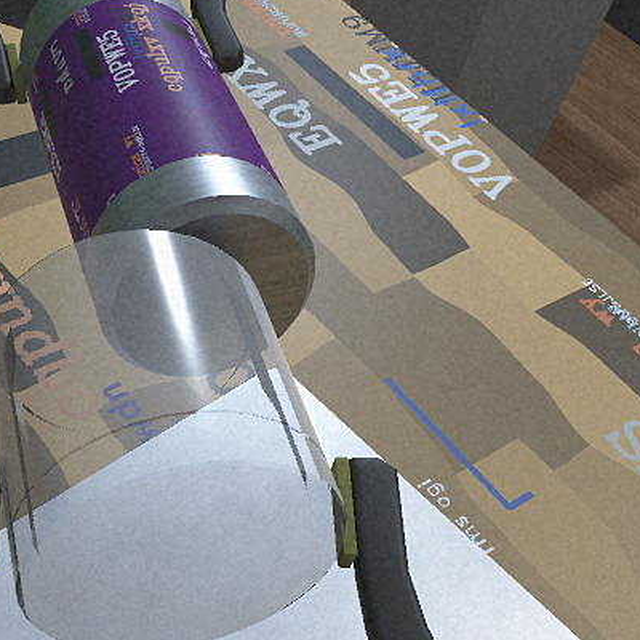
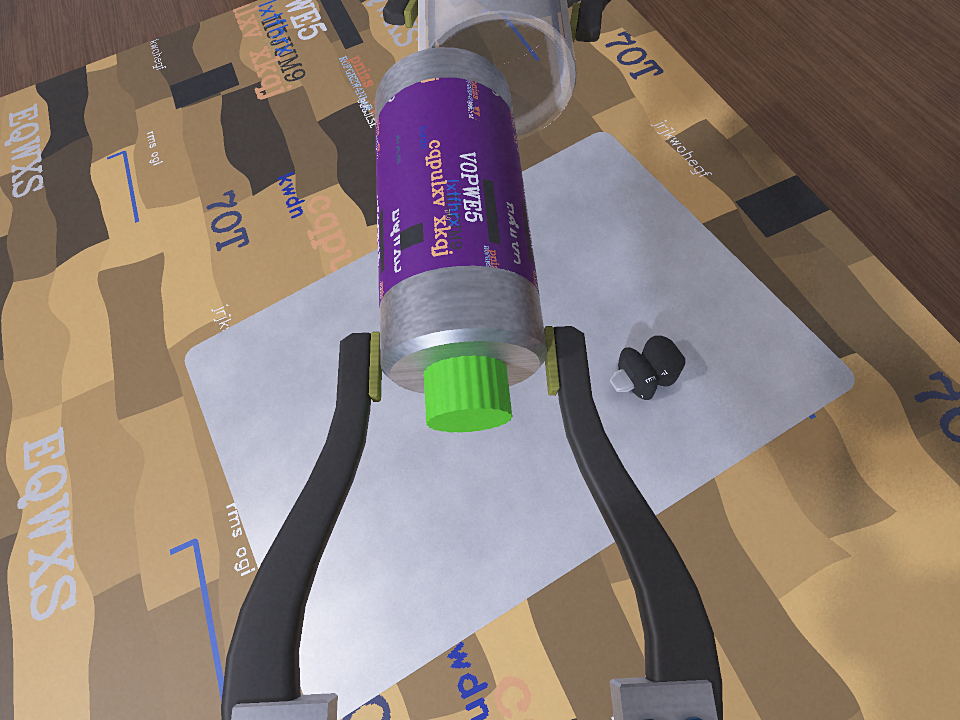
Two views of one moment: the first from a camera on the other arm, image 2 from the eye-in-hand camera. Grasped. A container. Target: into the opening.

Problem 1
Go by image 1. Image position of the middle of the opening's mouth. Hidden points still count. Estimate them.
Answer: (127, 347)
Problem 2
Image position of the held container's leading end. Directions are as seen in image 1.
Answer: (212, 302)
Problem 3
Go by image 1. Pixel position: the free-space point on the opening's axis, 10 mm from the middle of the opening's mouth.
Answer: (116, 307)
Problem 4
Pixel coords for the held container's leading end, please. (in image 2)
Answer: (443, 102)
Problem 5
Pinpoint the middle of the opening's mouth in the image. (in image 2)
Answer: (497, 87)
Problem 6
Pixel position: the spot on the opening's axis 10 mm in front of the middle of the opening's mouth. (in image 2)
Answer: (499, 112)
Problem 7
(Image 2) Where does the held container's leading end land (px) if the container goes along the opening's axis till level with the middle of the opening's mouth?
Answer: (442, 85)
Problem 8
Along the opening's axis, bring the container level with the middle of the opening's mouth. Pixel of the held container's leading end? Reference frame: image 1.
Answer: (221, 327)
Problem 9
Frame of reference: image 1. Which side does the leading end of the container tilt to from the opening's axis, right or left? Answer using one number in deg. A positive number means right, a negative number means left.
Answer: 3
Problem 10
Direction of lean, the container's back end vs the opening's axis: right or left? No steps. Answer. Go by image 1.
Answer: left
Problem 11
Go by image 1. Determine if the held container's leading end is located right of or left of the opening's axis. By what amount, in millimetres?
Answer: 16 mm right
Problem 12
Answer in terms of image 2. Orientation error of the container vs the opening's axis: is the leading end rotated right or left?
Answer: left
